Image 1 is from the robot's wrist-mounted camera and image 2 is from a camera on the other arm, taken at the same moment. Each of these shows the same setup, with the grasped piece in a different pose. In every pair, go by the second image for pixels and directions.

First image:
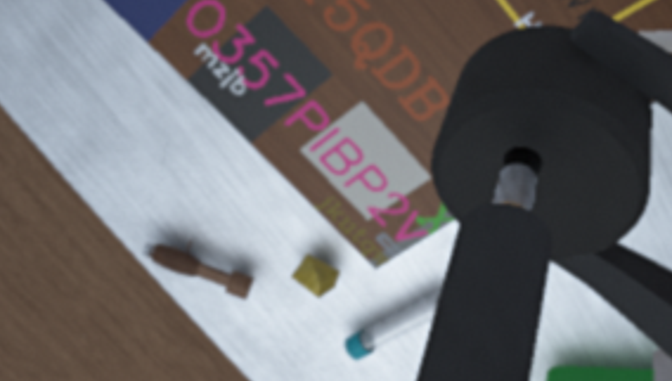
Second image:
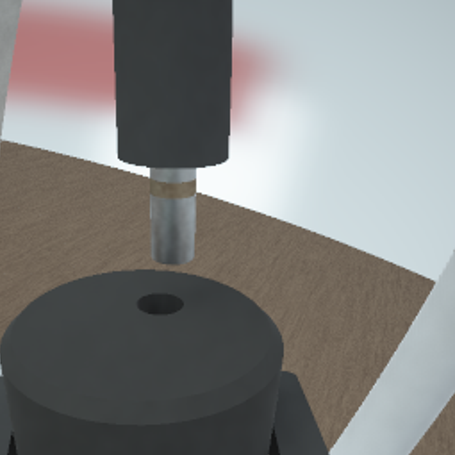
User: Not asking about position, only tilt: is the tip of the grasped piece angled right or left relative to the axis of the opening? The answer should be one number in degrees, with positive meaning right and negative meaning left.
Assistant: 0
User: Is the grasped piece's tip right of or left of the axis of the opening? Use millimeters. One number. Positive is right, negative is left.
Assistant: 1.6
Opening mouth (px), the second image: (160, 303)

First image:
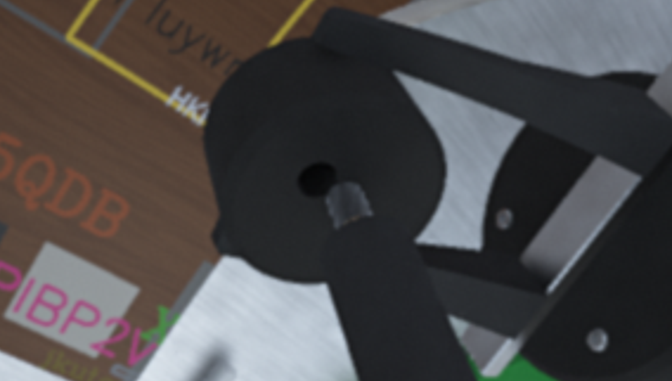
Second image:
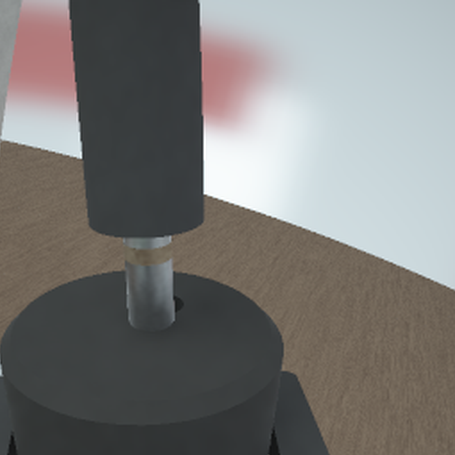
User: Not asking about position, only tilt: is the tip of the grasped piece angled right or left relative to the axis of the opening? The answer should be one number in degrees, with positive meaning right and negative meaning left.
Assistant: 2
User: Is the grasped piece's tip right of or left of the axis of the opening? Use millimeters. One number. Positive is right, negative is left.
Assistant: -1.1
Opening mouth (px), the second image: (160, 303)

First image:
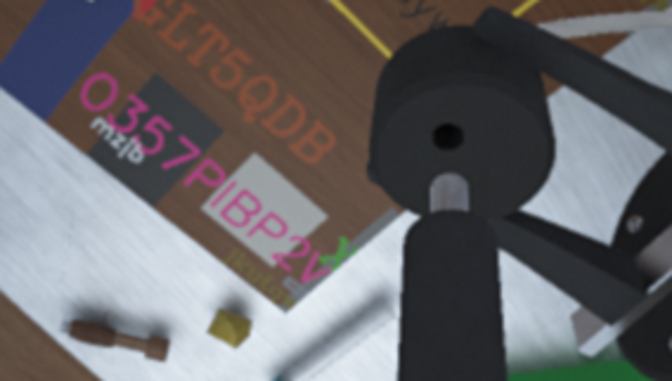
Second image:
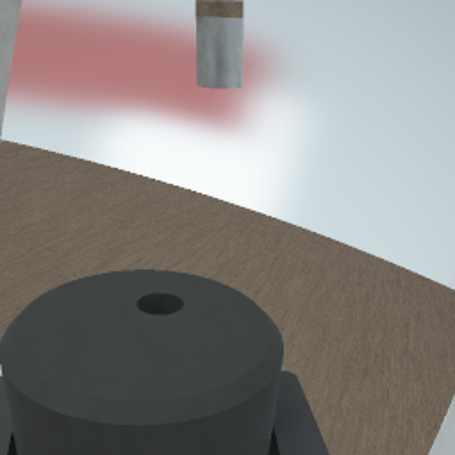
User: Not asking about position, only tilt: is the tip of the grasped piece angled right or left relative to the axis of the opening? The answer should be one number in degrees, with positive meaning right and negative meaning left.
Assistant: 1
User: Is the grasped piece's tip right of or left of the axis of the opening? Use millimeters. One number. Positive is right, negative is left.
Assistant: 7.0
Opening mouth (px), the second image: (160, 303)

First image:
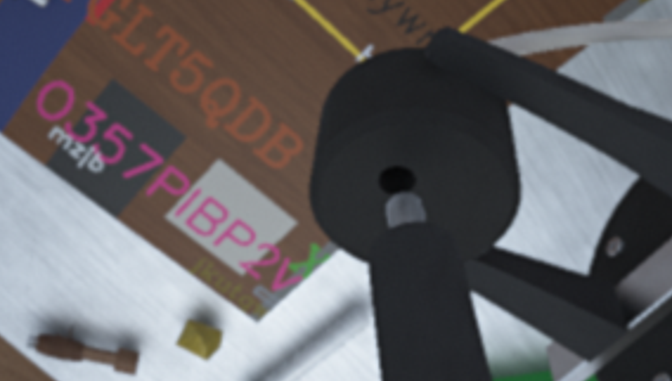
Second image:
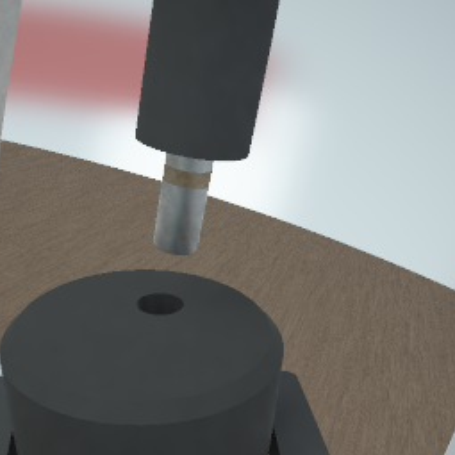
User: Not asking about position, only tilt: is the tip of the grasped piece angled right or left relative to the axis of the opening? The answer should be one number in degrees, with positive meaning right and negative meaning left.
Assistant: -8
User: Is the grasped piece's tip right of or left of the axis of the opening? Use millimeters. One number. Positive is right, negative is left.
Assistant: 1.9
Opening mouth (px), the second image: (160, 303)

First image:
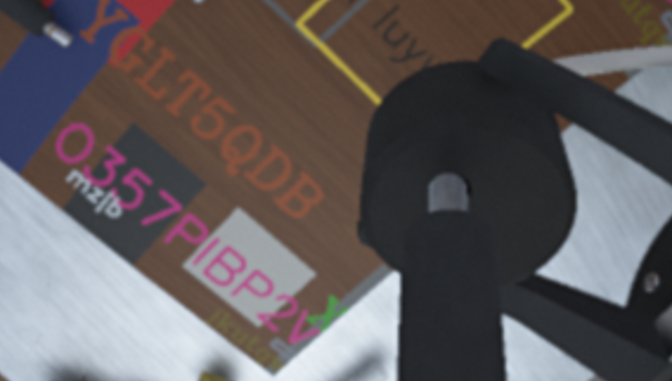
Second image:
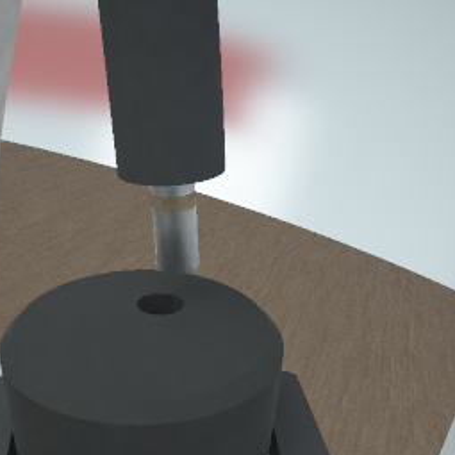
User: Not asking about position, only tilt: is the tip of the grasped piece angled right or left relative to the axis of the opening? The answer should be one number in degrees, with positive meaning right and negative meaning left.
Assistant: 4
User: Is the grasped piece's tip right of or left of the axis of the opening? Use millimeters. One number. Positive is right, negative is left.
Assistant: 2.3
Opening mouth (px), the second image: (160, 303)
